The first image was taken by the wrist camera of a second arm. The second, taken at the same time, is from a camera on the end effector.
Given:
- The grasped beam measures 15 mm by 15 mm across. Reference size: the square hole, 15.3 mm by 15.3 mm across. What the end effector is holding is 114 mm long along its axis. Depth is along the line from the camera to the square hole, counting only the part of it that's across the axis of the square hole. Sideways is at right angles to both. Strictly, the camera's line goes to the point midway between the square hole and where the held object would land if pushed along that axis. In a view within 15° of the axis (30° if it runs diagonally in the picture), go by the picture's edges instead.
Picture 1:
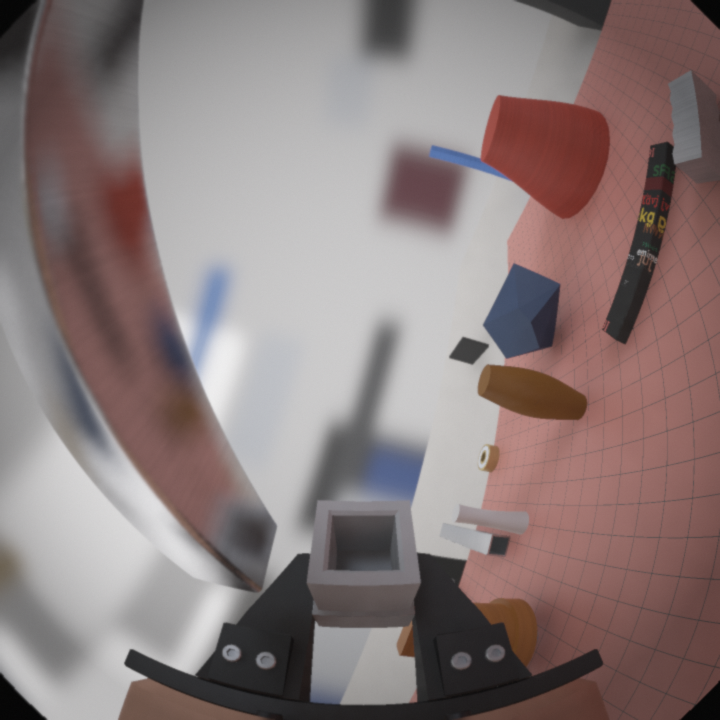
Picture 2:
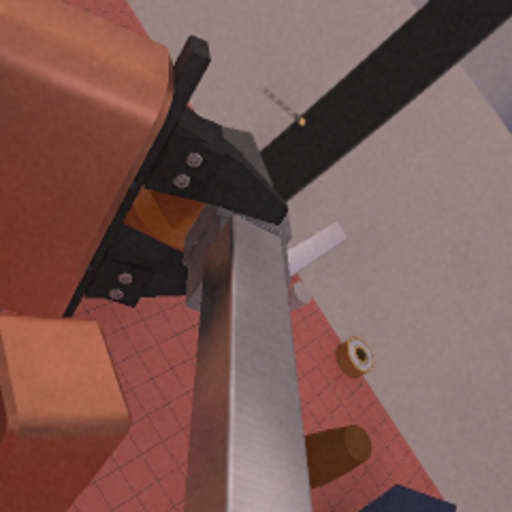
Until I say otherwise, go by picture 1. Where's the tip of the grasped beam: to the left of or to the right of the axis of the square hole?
Left
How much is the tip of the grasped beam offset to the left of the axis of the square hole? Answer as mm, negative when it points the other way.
26.5
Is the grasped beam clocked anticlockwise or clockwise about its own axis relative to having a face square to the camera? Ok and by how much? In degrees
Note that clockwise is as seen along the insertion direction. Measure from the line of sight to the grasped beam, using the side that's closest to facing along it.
33 degrees anticlockwise
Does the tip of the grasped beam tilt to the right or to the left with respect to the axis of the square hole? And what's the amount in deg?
7 degrees right
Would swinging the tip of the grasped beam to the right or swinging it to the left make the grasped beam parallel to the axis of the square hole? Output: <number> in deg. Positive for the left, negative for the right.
7
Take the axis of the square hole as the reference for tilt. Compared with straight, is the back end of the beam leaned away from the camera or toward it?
Toward the camera
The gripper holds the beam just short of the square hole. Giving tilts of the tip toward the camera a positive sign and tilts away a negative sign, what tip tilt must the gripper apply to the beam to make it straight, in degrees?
+2°
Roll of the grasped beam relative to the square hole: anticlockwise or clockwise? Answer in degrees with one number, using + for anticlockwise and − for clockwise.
-2
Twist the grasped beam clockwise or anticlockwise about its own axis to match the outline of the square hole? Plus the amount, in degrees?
2 degrees anticlockwise
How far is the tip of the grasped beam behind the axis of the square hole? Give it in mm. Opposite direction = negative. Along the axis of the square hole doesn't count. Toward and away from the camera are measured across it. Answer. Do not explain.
-1.7
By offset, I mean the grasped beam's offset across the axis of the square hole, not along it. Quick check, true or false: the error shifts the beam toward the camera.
True
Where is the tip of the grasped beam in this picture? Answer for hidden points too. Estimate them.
(233, 550)
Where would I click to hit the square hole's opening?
(363, 540)
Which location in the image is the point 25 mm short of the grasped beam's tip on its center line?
(161, 464)
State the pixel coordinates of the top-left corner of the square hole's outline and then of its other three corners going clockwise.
(332, 513), (395, 513), (400, 568), (327, 568)
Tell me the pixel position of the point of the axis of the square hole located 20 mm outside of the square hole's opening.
(363, 485)
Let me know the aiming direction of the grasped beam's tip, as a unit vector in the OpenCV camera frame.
[0.10, 0.87, 0.48]
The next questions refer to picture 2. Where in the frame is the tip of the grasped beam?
(243, 248)
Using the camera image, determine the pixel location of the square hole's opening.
(237, 295)
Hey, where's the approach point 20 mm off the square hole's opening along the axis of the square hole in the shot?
(238, 343)
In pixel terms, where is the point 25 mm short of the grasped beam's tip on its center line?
(243, 304)
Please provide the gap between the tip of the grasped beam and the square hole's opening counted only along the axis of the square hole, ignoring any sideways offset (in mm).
11.2
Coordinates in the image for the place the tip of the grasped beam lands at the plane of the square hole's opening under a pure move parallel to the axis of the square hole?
(242, 223)
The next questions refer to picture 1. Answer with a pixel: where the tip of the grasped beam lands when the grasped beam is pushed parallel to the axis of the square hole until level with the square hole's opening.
(249, 574)
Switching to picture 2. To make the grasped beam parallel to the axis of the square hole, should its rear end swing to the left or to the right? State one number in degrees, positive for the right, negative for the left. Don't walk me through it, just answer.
1
